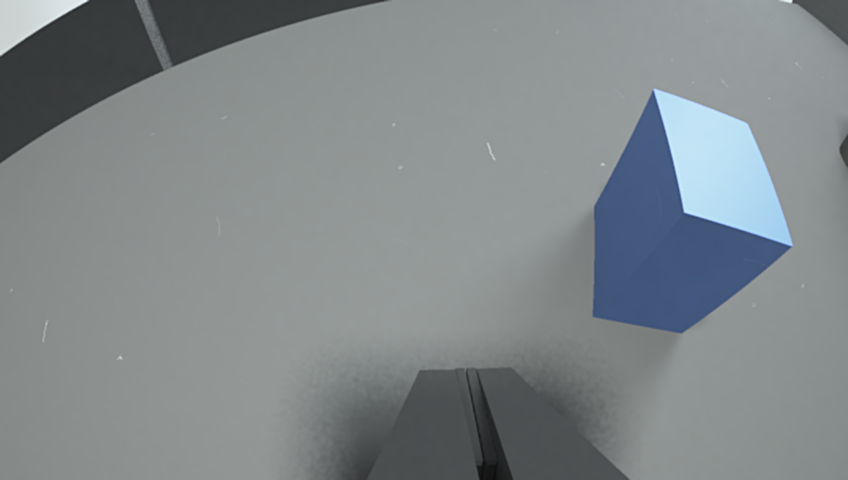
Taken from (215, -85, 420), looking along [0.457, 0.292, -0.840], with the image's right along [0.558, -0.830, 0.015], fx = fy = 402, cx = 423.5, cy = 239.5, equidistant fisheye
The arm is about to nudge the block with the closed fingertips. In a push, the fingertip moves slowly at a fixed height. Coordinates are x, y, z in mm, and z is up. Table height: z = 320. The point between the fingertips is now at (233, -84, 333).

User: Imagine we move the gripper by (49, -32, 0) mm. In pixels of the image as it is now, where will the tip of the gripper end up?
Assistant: (657, 297)

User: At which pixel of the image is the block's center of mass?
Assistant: (676, 221)

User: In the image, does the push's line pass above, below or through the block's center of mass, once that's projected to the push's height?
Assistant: Below it

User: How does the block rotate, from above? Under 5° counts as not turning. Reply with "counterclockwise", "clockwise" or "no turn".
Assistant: counterclockwise

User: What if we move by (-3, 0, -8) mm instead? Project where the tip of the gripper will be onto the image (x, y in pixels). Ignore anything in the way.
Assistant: (452, 414)
